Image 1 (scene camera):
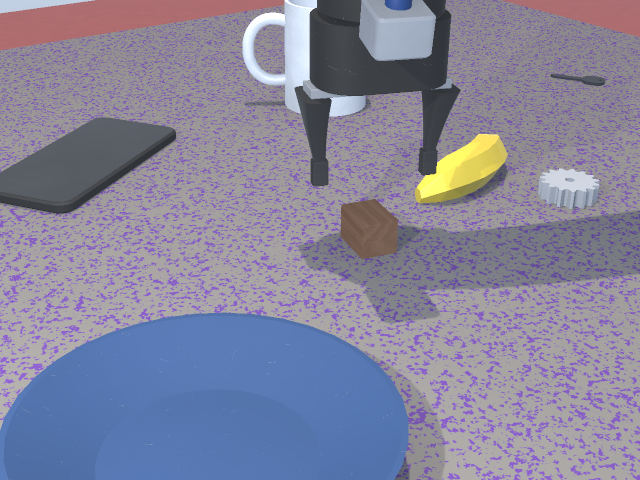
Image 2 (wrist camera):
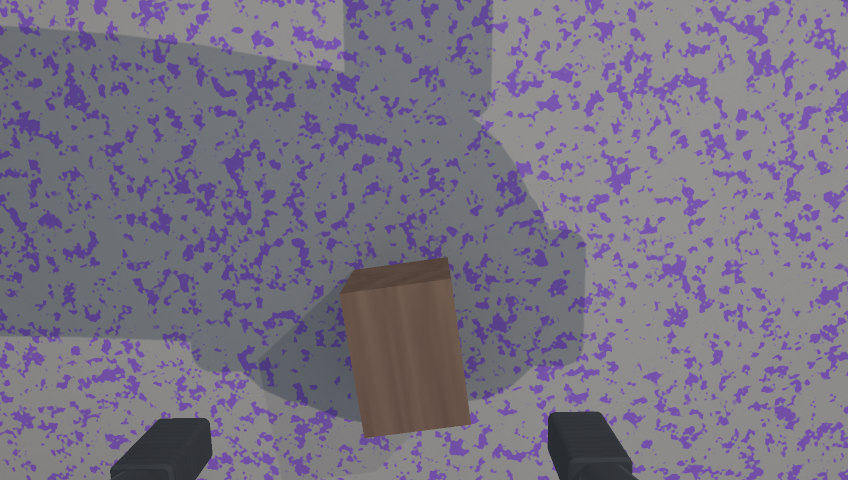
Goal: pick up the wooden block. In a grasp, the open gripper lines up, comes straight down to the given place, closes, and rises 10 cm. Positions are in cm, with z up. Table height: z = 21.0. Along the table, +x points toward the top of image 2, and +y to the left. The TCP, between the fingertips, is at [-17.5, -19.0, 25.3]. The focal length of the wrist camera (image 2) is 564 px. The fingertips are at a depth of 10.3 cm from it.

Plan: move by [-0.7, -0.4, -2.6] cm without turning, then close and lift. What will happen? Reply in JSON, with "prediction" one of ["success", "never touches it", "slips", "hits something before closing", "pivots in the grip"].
{"prediction": "success"}

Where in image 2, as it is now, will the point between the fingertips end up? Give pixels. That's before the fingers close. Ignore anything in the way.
[408, 405]

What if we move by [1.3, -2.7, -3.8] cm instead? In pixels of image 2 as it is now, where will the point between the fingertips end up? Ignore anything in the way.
[502, 307]

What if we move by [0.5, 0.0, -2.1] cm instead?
[387, 362]

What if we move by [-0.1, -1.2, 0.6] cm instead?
[448, 458]
